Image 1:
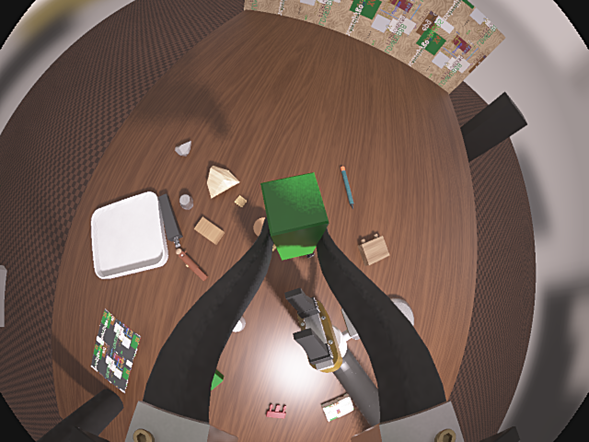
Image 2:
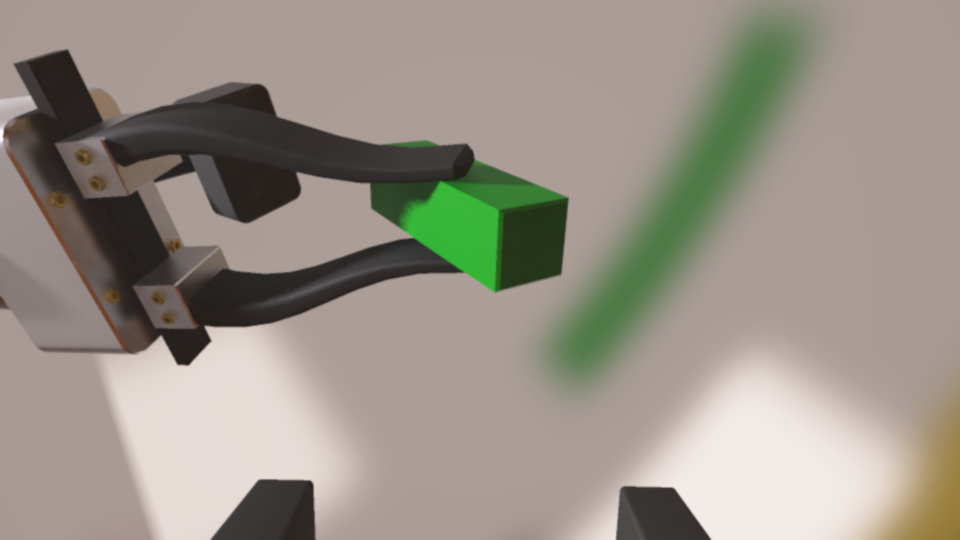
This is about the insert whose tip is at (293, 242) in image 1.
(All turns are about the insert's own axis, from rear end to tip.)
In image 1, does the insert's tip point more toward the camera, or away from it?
Away

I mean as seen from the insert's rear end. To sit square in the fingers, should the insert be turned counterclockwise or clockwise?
Clockwise

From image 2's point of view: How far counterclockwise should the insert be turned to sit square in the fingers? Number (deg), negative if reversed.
13

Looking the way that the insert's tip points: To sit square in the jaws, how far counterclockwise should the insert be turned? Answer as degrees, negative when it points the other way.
-13
